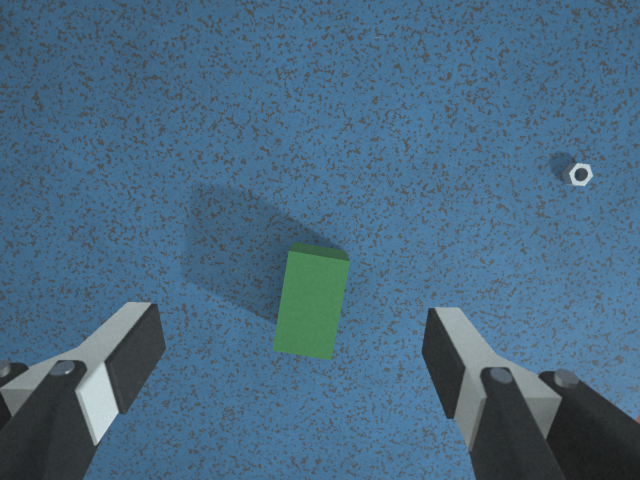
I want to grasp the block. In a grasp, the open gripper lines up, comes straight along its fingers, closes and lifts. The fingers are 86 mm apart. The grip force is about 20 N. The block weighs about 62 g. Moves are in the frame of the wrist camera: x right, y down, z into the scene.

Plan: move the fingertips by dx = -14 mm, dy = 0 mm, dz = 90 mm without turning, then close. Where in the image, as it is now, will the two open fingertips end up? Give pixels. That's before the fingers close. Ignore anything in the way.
[208, 288] and [353, 290]

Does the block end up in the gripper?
Yes.
